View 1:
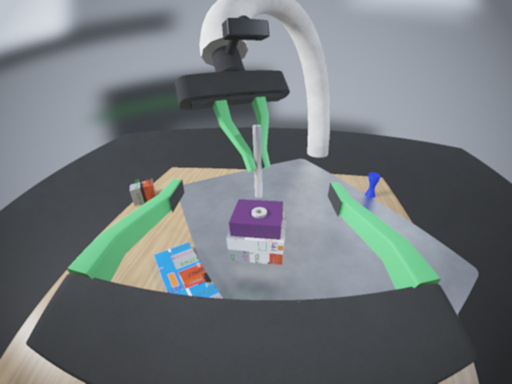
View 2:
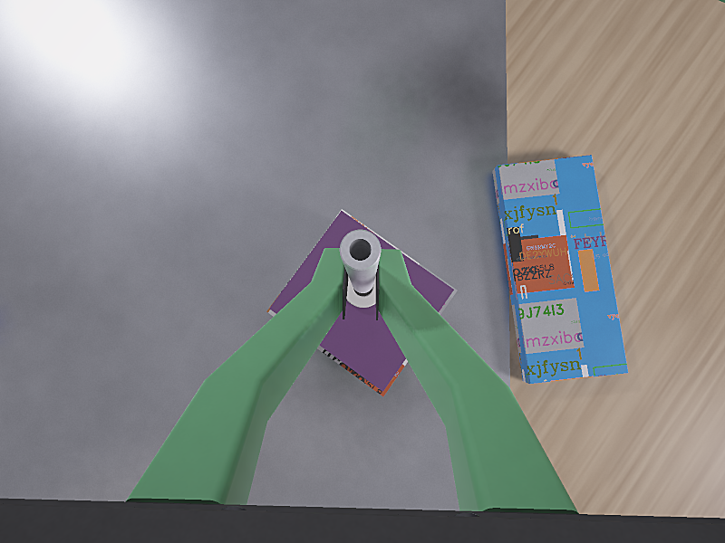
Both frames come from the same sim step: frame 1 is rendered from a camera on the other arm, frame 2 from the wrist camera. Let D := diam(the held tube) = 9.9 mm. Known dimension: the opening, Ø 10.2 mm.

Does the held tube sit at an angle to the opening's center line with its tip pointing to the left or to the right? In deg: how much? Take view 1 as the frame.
0°
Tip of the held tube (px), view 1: [258, 195]
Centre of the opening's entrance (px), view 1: [259, 211]
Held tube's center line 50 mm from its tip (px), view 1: [257, 161]
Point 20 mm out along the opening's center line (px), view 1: [258, 199]
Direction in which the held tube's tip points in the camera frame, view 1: [0.03, 0.87, 0.49]
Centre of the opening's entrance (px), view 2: [363, 286]
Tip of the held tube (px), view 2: [362, 282]
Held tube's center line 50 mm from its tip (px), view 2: [361, 270]
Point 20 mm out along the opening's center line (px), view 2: [362, 283]
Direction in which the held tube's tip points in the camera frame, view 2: [0.01, 0.10, 0.99]
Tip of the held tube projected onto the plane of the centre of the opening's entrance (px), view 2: [363, 286]
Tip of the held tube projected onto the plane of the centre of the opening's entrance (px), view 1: [259, 211]
